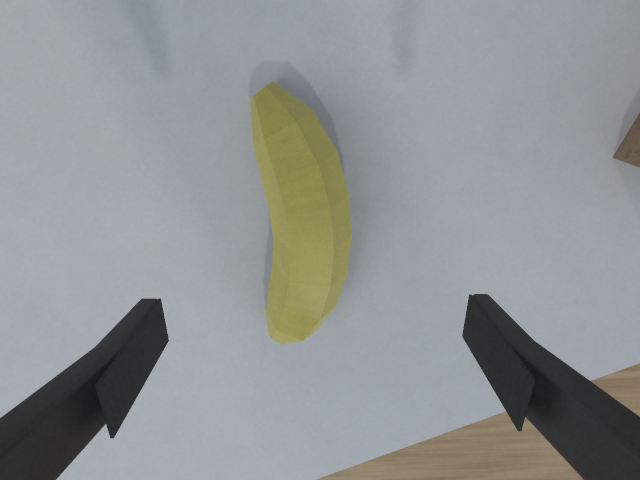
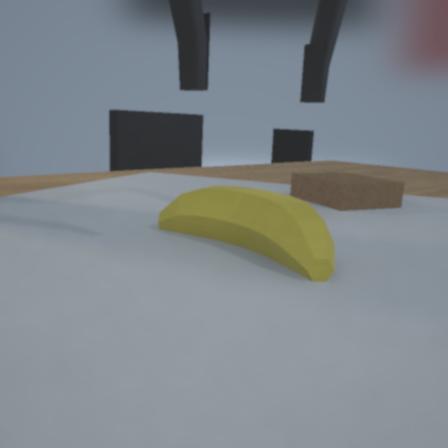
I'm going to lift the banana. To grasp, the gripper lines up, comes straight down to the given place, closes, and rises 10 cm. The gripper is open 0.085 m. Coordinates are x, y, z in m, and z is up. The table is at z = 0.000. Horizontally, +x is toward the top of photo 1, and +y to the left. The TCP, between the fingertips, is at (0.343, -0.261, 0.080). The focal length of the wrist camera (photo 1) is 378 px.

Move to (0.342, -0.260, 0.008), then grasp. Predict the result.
It's held firmly, and lifts cleanly.
